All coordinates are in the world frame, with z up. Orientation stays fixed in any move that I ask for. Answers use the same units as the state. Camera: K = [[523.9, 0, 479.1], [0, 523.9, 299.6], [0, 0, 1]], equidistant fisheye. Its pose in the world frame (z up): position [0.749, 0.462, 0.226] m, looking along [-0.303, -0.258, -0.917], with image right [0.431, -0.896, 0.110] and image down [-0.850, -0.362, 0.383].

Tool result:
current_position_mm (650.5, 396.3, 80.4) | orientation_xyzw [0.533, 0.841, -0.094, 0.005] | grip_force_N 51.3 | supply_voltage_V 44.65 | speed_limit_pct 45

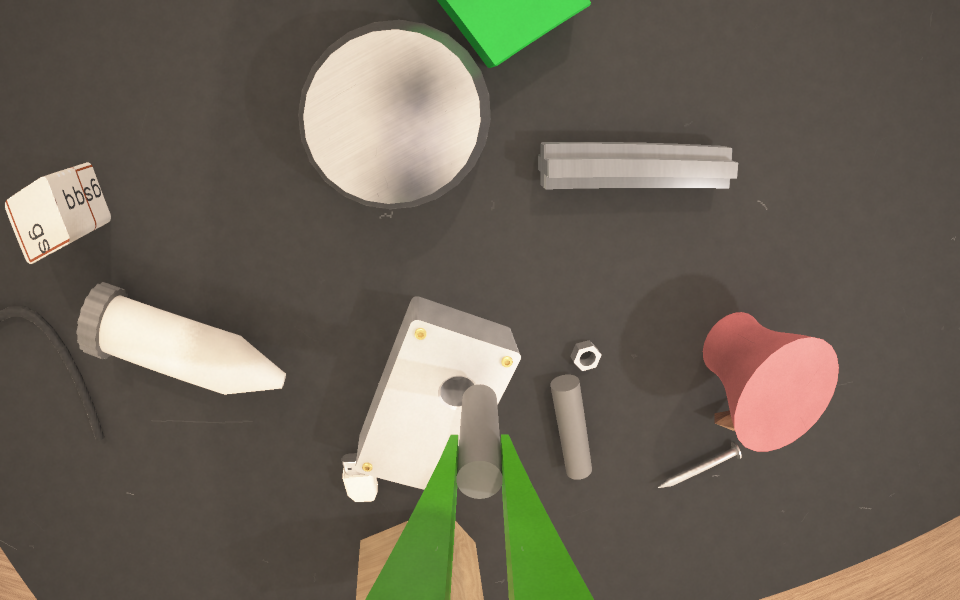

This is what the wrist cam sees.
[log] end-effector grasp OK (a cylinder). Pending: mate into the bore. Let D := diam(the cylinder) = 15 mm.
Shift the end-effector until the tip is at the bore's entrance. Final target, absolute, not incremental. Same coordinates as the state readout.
(643.6, 402.2, 68.2)

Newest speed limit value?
45%
